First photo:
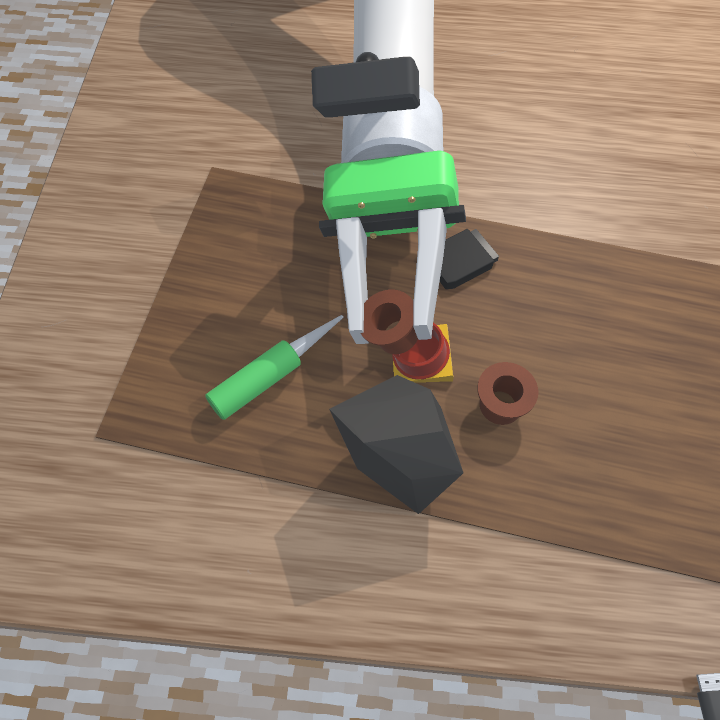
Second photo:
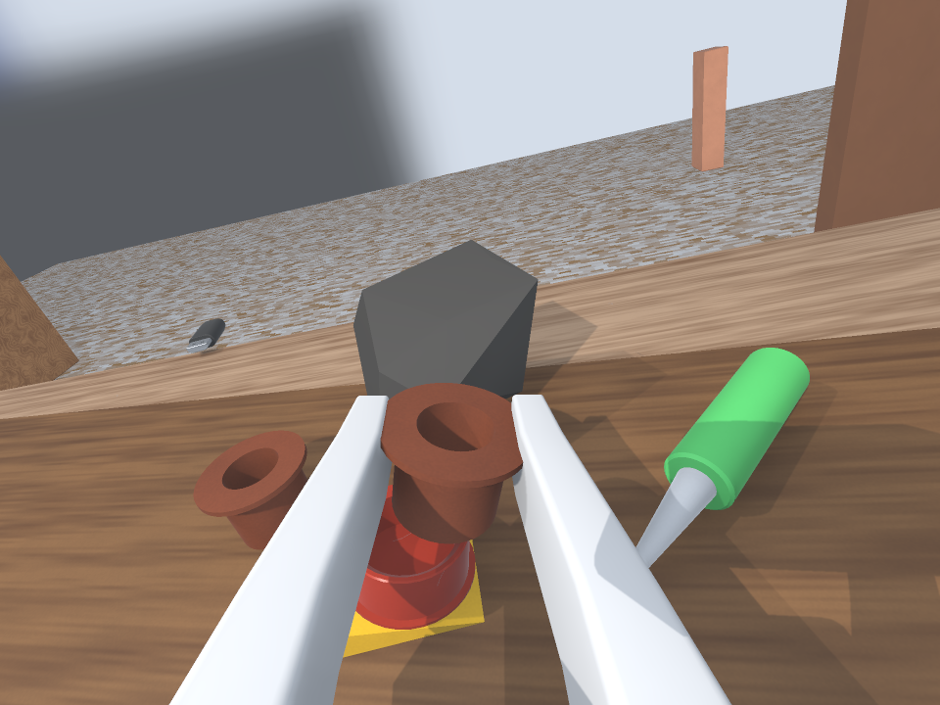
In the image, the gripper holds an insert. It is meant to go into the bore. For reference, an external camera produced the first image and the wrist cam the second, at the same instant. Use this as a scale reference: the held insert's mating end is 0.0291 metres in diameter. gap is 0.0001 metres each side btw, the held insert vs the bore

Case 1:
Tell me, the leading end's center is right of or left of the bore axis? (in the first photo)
left

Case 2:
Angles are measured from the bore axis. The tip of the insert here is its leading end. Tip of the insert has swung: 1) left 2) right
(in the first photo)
2

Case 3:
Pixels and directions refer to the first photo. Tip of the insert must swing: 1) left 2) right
1

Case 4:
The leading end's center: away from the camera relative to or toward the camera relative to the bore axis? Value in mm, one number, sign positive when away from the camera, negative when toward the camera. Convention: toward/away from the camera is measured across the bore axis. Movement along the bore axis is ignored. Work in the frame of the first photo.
+4

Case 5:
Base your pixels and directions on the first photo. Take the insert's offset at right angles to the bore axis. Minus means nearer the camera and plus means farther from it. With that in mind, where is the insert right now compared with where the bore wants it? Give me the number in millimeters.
+4 mm

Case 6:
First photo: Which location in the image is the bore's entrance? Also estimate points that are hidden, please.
(417, 342)

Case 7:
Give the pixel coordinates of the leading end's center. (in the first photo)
(398, 334)

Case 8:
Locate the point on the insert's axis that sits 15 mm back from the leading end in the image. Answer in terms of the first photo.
(391, 324)

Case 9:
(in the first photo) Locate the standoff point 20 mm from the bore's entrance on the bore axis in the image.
(412, 328)

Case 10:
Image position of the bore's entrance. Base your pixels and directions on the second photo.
(407, 526)

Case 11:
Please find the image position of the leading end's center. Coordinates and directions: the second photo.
(444, 500)

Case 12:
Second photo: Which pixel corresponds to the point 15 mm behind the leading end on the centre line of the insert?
(451, 458)

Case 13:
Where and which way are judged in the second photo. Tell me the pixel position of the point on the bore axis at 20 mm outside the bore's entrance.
(403, 474)

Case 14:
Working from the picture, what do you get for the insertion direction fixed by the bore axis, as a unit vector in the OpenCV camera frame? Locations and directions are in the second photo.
[-0.02, 0.87, 0.49]

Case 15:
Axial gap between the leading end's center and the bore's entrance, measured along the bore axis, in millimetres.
11 mm

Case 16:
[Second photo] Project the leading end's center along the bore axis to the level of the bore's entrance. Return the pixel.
(445, 528)

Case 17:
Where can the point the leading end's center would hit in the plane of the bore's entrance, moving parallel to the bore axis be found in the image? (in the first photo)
(401, 342)

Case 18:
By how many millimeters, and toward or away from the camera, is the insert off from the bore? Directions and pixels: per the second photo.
2 mm toward the camera.

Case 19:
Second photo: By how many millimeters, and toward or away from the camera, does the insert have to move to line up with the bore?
2 mm away from the camera.
